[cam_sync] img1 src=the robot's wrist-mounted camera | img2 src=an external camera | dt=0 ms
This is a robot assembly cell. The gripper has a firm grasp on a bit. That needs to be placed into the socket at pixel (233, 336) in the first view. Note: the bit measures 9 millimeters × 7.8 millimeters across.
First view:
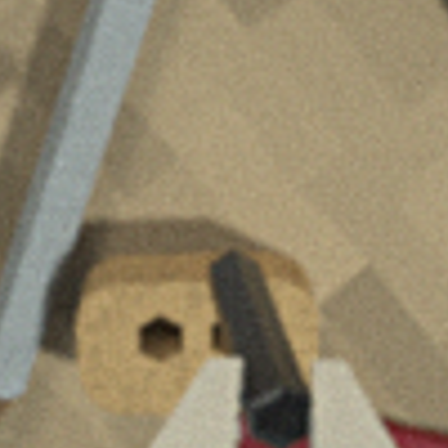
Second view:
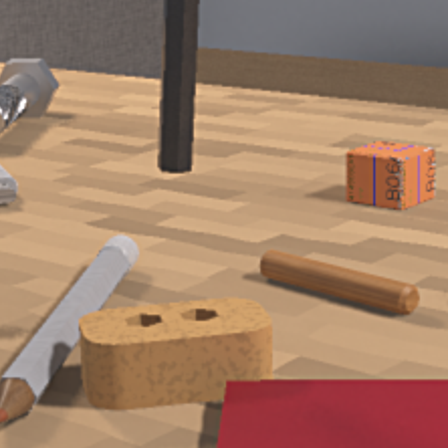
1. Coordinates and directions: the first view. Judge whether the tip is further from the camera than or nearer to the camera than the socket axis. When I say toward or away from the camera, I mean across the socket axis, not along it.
Nearer
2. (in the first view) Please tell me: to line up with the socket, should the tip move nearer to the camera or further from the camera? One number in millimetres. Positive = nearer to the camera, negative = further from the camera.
-22.6
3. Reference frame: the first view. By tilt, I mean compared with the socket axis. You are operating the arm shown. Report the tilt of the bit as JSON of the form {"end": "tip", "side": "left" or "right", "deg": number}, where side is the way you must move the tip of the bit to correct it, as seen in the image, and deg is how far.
{"end": "tip", "side": "right", "deg": 5}
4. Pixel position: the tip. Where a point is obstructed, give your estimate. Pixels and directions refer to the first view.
(233, 274)
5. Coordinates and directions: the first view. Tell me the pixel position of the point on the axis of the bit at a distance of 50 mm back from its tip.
(277, 407)
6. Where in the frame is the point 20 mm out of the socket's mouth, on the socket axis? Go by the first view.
(237, 381)
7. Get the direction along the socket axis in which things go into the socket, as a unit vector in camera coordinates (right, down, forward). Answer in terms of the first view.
[-0.02, -0.36, 0.93]
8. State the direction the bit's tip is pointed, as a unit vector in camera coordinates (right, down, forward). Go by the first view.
[-0.10, -0.36, 0.93]
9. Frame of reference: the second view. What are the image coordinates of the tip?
(174, 170)
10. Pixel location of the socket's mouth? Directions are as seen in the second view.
(199, 314)
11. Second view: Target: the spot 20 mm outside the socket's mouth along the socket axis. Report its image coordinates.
(196, 232)
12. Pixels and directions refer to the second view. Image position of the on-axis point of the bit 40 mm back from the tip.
(181, 4)
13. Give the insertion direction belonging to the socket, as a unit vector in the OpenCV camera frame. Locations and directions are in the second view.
[0.04, 0.95, 0.30]
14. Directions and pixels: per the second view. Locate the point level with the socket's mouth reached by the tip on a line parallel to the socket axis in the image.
(179, 287)
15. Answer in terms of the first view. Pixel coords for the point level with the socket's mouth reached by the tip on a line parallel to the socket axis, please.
(228, 217)
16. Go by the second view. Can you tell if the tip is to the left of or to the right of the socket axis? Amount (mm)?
Left, 4.6 mm
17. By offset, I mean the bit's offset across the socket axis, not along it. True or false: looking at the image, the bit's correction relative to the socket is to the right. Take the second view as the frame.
True
